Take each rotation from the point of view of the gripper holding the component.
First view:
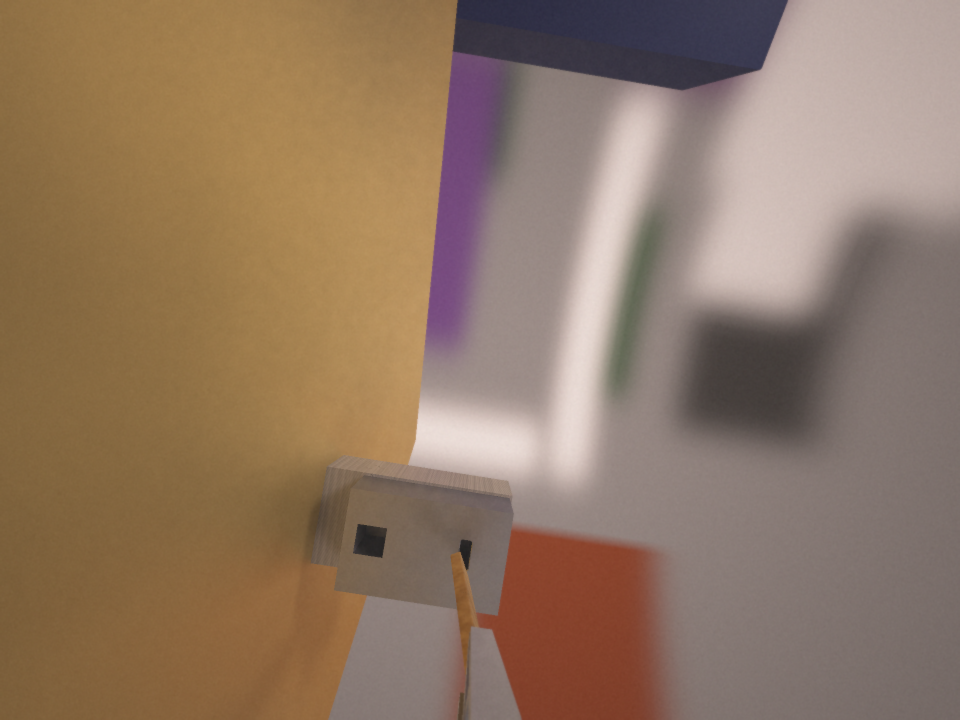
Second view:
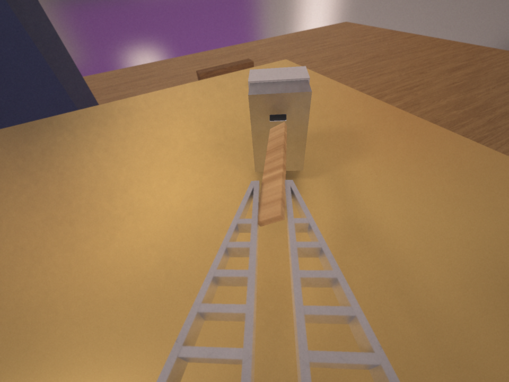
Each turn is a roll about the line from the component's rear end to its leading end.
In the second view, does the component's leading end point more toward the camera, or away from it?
Away
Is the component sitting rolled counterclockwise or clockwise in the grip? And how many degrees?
Counterclockwise, 27 degrees
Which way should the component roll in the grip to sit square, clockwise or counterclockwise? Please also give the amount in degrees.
Clockwise, 27 degrees
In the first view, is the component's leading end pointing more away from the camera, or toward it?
Away
